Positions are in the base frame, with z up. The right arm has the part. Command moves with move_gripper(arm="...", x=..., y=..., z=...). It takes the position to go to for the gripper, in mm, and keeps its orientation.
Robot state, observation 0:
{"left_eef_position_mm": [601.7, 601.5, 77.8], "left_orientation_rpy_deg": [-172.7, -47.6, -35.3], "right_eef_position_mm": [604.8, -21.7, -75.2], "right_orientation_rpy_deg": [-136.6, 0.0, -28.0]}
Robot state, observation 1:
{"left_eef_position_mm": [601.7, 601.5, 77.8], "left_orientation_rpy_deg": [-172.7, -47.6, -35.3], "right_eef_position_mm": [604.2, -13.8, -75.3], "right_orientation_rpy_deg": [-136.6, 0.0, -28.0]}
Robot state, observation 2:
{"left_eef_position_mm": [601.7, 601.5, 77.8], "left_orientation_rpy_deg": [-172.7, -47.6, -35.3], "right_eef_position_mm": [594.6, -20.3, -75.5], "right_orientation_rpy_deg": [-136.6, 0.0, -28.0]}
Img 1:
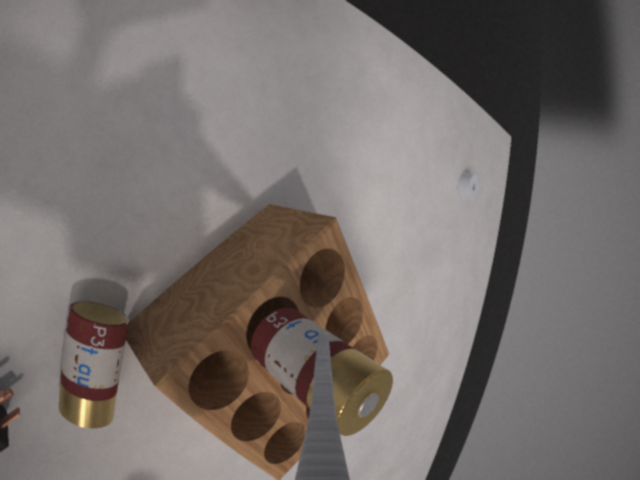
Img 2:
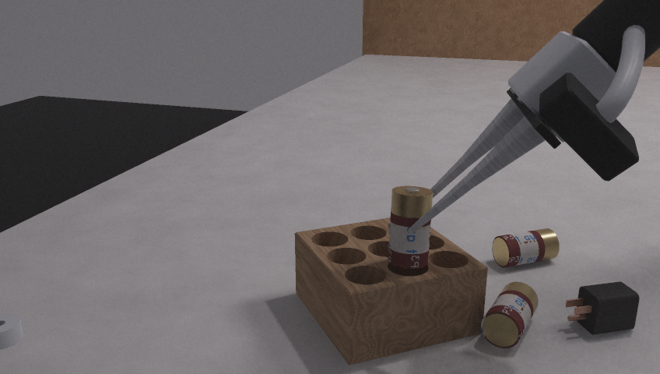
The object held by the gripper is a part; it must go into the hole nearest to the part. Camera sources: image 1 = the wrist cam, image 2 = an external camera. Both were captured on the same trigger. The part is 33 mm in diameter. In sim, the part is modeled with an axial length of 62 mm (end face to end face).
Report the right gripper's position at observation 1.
[604.2, -13.8, -75.3]
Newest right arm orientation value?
[-136.6, 0.0, -28.0]
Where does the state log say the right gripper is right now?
[594.6, -20.3, -75.5]
